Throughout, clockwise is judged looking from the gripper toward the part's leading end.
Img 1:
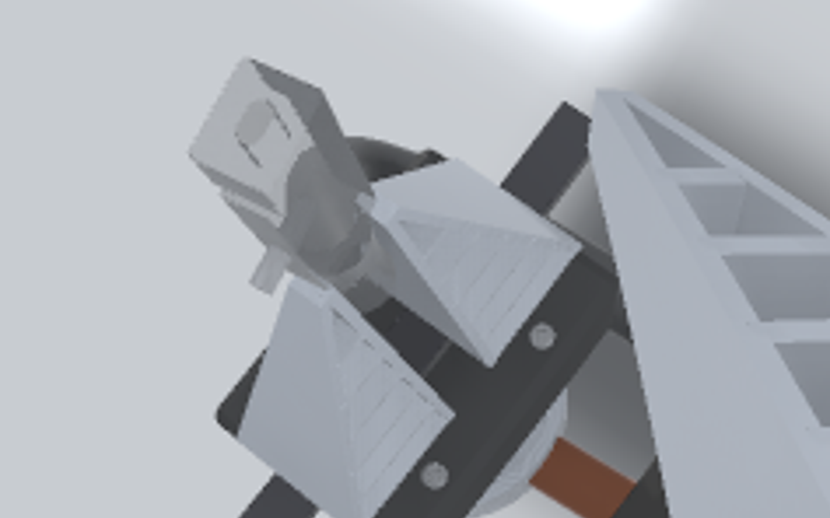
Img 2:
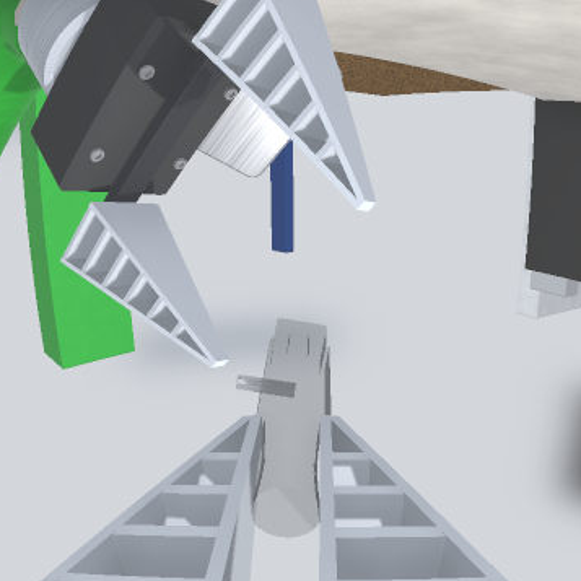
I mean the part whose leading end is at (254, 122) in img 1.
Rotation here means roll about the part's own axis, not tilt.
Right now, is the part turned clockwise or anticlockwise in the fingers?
Clockwise
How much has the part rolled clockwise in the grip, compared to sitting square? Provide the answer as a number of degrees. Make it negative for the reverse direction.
10
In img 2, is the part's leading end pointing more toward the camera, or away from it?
Away
